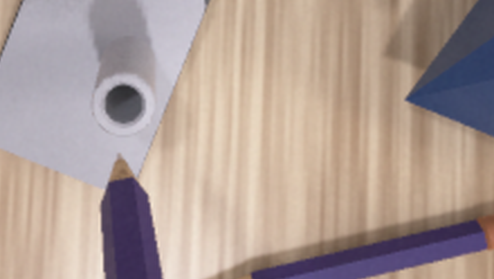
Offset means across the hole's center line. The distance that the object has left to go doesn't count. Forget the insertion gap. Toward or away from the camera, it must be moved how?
Away from the camera

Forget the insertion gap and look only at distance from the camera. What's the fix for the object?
Move it away from the camera.

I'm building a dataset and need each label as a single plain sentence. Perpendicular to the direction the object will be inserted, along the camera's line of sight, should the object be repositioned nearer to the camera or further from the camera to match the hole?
It should be repositioned further from the camera.

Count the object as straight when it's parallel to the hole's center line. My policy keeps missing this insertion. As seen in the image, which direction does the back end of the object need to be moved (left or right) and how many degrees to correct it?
Left, 6 degrees

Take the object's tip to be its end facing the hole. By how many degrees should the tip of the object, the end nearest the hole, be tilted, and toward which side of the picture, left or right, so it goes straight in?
6° to the right

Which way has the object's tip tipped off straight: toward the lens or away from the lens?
Toward the lens, by 2°.

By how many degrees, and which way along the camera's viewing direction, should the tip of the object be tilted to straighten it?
2° away from the camera

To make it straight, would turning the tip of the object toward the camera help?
No
